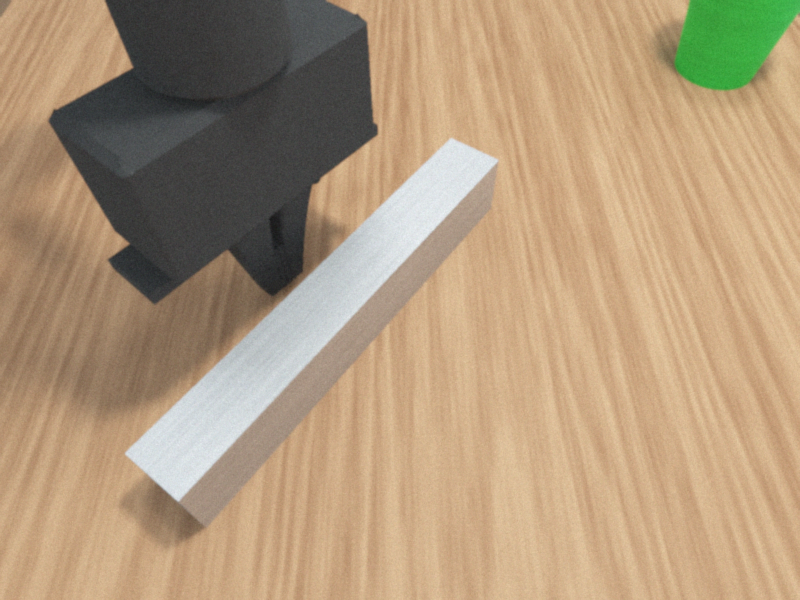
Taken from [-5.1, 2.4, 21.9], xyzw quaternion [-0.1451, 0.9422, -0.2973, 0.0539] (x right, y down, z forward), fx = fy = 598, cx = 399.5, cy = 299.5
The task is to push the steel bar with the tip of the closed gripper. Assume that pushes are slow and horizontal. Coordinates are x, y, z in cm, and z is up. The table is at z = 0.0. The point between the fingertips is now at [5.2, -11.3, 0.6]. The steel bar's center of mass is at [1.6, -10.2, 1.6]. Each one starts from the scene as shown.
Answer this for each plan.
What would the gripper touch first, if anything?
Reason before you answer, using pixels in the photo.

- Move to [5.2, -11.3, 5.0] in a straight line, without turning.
Path of the gripper's tip: [281, 279] to [261, 210]
Height above the table: 0.6 cm to 5.0 cm
Nothing is in the way.
Answer: Nothing

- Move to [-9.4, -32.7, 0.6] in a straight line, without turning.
Path of the gripper's tip: [281, 279] to [653, 63]
Height above the table: 0.6 cm to 0.6 cm
After 6.7 cm, a finger hits the steel bar at [428, 160].
Answer: The steel bar

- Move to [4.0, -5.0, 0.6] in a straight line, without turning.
Path of the gripper's tip: [281, 279] to [242, 410]
Height above the table: 0.6 cm to 0.6 cm
After 3.7 cm, a finger hits the steel bar at [282, 301].
Answer: The steel bar

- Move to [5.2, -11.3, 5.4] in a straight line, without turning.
Path of the gripper's tip: [281, 279] to [258, 202]
Height above the table: 0.6 cm to 5.4 cm
Nothing is in the way.
Answer: Nothing

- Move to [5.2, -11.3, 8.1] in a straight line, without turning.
Path of the gripper's tip: [281, 279] to [242, 147]
Height above the table: 0.6 cm to 8.1 cm
Nothing is in the way.
Answer: Nothing
